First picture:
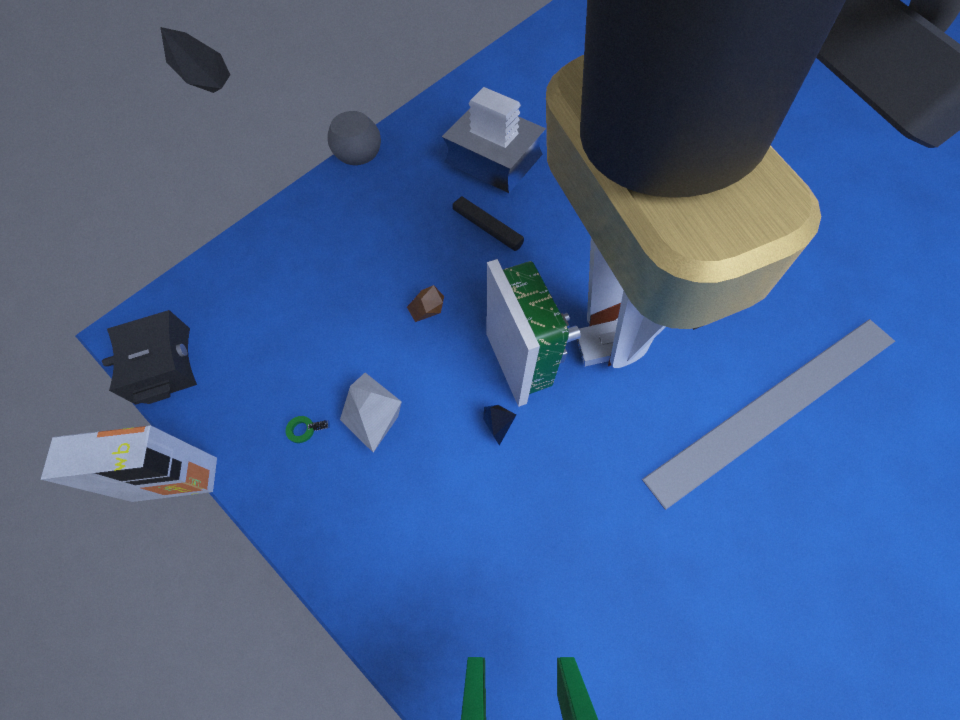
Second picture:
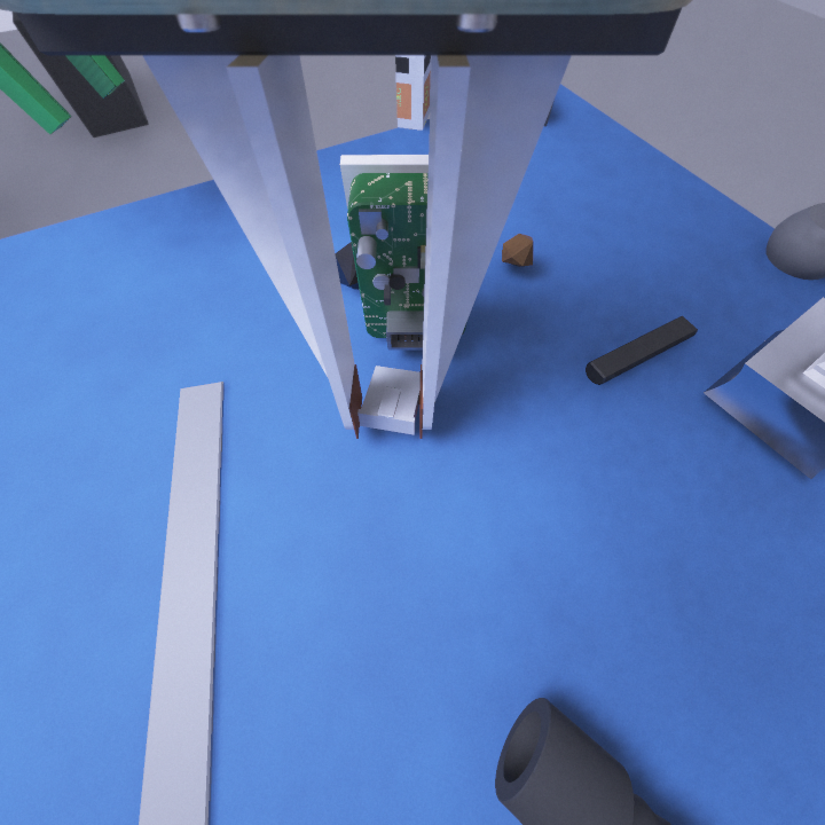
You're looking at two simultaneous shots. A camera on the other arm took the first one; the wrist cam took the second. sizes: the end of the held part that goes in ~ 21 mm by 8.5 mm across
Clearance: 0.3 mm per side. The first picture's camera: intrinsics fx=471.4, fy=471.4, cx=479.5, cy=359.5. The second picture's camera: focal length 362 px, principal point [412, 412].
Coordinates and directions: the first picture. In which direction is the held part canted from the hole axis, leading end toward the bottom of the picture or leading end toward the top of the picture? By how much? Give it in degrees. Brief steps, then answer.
Leading end at [579, 348]
10 mm back along its center line: [596, 344]
If it were straight, that would be at [595, 342]
The difference has a component of 1.9 px toward the bottom of the picture
At about 1.68 px/mm, that's 1.9 / 1.68 = 1.1 mm
Its rear end leans asin(1.1 / 10) = 6° that way, so its leading end points toward the top of the picture
=> 6 deg up
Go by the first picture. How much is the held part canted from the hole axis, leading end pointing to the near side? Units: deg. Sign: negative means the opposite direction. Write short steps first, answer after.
Leading end at [579, 348]
10 mm back along its center line: [596, 344]
If it were straight, that would be at [595, 342]
The difference has a component of 1.4 px to the near side
At about 0.65 px/mm, that's 1.4 / 0.65 = 2.2 mm
Its rear end leans asin(2.2 / 10) = 13° that way, so its leading end points to the far side
=> -13
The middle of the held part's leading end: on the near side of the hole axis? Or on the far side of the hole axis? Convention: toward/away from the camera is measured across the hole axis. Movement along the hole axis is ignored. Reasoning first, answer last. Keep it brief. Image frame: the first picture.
The first picture: leading end at [579, 348], hole at [556, 340]
The second picture: leading end at [400, 375], hole at [415, 341]
Let g be the gap along the axis, d the offset away from the first picture's camera, and s the offset downward in the first picture
s ≈ 8.9 mm
In the first picture it looks 11.3 mm out along the axis: 0.95 g - 0.31 d + 0.01 s = 11.3
In the second picture it looks 14.5 mm out along the axis: 0.79 g + 0.57 d + 0.23 s = 14.5
Solving: g = 13.0 mm, d = 3.8 mm
=> Far side
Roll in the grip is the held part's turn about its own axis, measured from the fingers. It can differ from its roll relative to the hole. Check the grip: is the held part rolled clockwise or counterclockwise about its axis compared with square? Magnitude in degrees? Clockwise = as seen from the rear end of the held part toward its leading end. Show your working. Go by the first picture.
Across its leading end, its midline runs from [575, 332] to [584, 363]
Square in the fingers, that would run from [575, 332] to [584, 363]
So it's rolled about 0°
=> 0 deg
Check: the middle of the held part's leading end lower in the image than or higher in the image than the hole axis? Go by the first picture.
Lower
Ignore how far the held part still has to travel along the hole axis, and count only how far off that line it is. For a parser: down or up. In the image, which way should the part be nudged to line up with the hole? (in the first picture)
up
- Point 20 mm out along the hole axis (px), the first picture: [587, 329]
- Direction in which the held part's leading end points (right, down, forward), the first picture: [-0.97, 0.22, 0.08]
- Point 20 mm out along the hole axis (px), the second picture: [415, 380]
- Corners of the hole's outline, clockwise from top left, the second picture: [390, 334], [441, 334], [439, 347], [391, 347]
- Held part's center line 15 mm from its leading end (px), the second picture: [392, 401]
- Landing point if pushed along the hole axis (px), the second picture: [400, 351]
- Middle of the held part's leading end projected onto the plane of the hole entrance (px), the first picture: [559, 355]
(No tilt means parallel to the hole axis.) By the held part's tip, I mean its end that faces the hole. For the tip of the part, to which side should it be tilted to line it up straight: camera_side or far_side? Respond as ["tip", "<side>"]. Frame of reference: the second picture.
["tip", "camera_side"]
